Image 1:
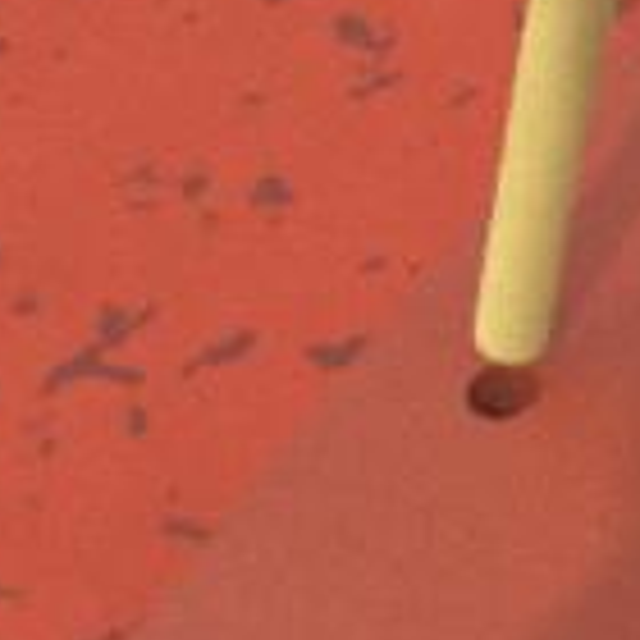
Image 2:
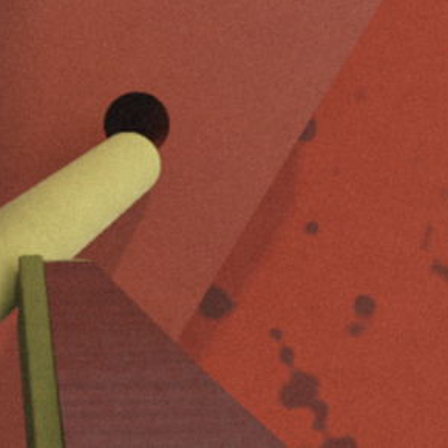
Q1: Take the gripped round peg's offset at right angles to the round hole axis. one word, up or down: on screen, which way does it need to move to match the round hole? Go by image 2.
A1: up
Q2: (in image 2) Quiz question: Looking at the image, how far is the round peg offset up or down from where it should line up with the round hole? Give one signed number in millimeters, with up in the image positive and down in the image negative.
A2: -3 mm
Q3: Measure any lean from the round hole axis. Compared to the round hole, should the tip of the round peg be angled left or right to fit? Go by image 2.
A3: Left.
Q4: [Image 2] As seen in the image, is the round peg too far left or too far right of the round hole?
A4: Too far left
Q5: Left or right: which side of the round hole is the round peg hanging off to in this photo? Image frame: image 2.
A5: left
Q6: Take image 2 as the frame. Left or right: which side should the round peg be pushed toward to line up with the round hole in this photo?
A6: right
